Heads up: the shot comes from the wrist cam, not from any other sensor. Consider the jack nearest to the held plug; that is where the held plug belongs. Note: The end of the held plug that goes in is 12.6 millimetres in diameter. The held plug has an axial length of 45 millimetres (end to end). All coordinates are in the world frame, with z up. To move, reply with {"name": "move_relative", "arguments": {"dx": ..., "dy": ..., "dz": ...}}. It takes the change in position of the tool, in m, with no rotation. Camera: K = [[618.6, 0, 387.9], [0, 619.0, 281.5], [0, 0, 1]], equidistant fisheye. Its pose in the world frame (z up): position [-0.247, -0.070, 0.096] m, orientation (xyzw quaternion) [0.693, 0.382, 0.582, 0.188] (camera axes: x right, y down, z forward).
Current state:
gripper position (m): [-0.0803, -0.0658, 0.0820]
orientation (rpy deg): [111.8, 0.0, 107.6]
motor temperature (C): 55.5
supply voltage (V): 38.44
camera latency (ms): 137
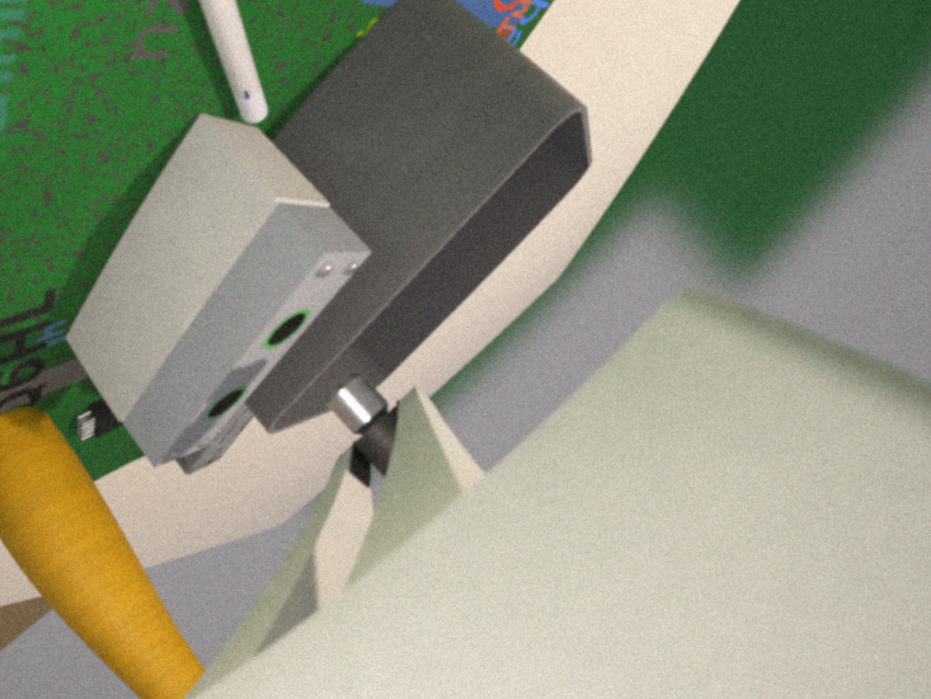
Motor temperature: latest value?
55.5 C
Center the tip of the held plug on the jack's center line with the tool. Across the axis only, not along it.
{"name": "move_relative", "arguments": {"dx": -0.0037, "dy": -0.0013, "dz": 0.0000}}
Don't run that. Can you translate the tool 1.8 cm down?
{"name": "move_relative", "arguments": {"dx": 0.0000, "dy": 0.0000, "dz": -0.0180}}
